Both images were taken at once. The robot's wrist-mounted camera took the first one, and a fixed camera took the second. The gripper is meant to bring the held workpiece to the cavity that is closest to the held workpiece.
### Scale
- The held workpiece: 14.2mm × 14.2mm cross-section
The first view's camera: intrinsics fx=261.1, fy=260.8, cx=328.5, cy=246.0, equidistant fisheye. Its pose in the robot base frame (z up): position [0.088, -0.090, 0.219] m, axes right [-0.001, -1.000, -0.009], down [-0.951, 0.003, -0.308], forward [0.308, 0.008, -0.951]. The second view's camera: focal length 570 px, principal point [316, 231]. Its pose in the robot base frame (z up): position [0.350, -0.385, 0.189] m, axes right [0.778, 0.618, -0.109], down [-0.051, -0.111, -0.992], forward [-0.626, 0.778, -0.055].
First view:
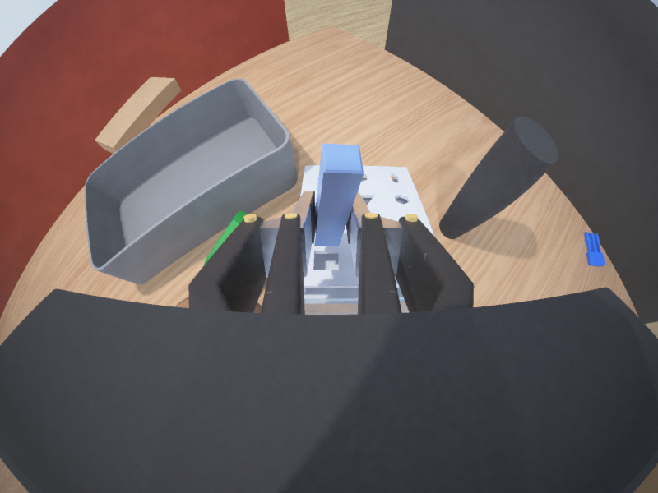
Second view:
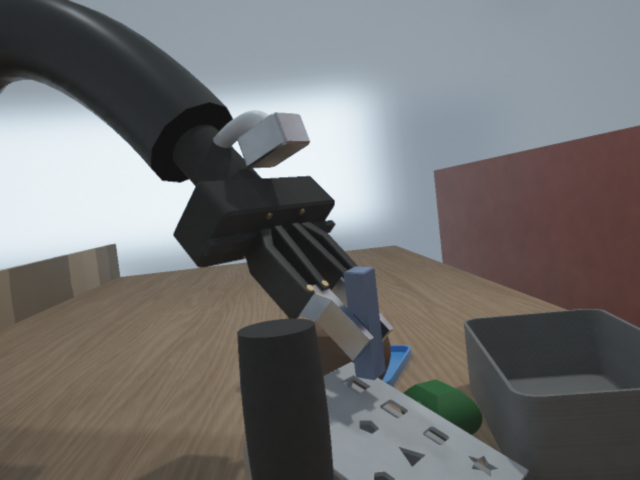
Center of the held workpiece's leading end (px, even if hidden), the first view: [325, 235]
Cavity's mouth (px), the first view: [326, 260]
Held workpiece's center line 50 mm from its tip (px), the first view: [335, 188]
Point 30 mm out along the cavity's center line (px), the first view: [325, 224]
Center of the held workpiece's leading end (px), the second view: [370, 374]
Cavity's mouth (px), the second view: [355, 384]
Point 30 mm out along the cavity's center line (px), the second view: [366, 345]
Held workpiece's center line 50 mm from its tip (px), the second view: [362, 301]
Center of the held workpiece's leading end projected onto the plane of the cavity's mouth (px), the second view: [366, 390]
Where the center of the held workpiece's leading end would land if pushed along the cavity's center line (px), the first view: [326, 249]
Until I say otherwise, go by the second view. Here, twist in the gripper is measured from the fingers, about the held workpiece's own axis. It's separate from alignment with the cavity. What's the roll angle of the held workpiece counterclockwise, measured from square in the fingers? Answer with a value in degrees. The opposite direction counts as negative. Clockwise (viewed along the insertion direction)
2.6
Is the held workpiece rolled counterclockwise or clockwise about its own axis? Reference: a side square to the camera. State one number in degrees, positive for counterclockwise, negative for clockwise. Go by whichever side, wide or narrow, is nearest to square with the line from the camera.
-32.6
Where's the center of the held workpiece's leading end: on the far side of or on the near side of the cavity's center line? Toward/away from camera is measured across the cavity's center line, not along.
Near side
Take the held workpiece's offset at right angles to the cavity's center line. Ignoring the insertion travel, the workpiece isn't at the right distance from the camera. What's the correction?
Move it farther from the camera.
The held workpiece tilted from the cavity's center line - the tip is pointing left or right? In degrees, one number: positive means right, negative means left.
20.7
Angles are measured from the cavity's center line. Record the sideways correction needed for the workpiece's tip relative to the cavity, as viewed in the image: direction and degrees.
Left, 20.7°
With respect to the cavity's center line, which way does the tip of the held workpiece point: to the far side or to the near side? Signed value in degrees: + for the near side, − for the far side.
3.6
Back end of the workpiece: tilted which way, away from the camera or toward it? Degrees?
Away from the camera, 3.6°
